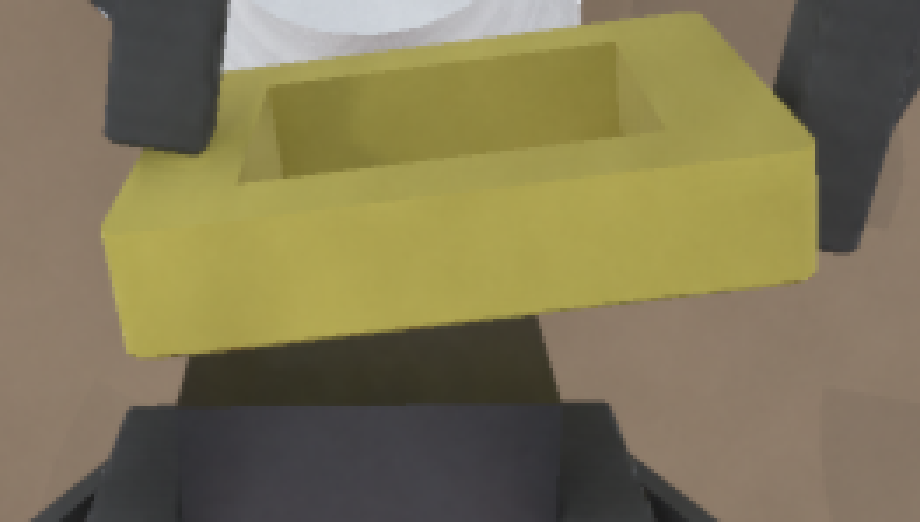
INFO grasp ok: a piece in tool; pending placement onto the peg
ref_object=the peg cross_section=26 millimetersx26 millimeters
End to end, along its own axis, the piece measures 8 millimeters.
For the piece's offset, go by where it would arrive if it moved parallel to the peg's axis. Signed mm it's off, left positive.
-6.5 mm
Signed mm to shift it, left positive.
6.5 mm
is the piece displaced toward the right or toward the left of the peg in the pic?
toward the right
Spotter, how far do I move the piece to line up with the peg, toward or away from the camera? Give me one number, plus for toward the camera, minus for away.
+1.2 mm
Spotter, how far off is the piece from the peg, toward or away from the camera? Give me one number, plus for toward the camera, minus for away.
-1.2 mm
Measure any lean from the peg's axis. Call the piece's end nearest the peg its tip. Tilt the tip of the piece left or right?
Left
